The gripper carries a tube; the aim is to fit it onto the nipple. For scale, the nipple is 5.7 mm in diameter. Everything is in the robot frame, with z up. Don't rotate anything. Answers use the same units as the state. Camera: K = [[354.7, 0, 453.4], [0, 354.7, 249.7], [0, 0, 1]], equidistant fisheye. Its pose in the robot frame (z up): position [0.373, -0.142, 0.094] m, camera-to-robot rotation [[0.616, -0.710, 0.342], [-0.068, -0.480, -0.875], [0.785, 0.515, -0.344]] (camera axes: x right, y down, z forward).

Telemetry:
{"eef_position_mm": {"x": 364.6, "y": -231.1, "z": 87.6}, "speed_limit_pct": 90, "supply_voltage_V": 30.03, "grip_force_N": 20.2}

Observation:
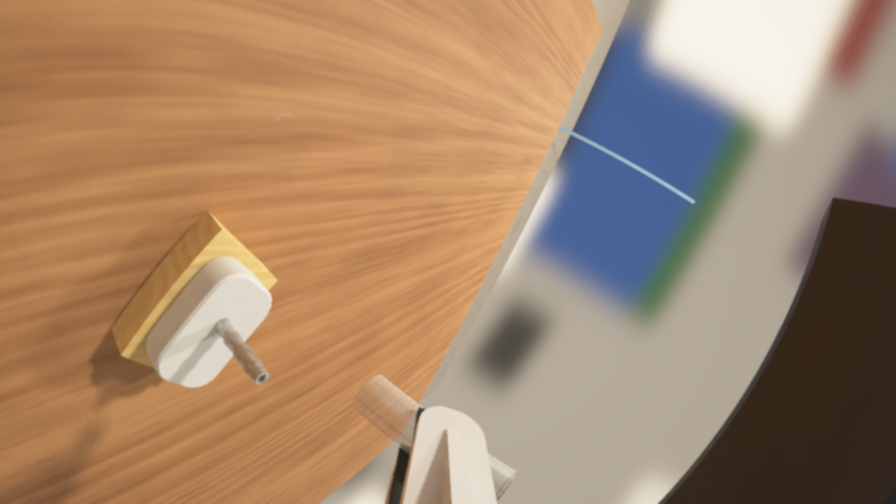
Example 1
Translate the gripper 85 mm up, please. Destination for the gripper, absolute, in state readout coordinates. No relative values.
{"x": 364.6, "y": -231.1, "z": 172.6}

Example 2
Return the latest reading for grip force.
20.2 N
